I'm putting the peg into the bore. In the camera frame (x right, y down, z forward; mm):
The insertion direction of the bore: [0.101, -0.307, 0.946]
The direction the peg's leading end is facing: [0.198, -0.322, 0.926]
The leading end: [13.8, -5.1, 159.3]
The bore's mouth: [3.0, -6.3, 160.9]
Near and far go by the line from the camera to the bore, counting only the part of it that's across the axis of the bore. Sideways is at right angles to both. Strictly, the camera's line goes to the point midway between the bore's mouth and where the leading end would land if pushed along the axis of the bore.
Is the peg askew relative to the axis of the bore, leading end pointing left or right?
right
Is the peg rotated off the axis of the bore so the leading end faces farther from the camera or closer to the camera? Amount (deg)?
2° closer
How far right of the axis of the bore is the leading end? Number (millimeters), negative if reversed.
+11
